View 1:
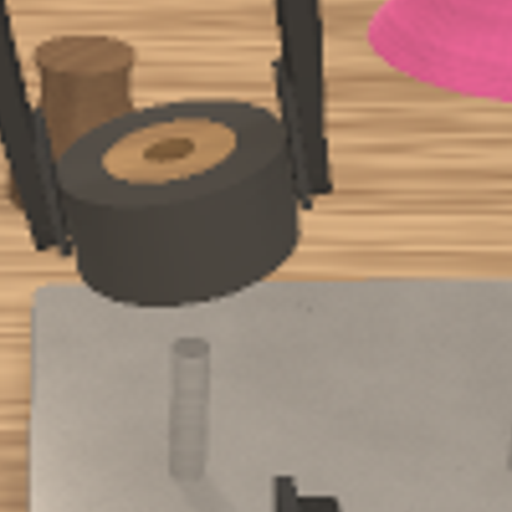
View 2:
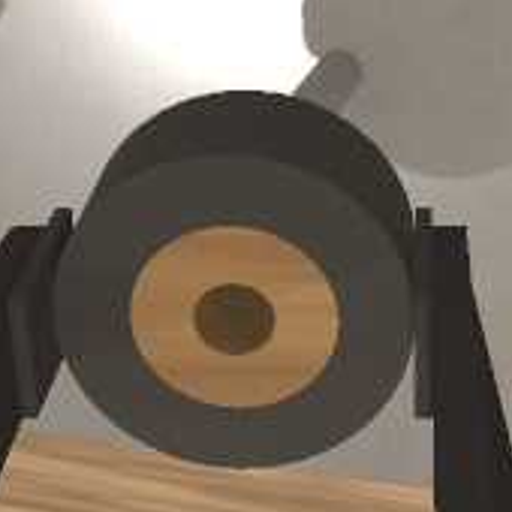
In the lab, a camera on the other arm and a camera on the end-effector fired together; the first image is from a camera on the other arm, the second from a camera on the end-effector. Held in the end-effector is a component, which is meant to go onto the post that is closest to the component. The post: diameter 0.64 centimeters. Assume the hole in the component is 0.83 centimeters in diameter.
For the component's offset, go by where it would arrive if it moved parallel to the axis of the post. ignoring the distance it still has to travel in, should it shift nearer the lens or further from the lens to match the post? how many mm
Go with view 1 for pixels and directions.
nearer the lens, 5.6 mm
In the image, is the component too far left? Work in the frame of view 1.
Yes
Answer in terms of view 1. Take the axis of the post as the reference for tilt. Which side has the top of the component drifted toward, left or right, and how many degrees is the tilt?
Left, 11°
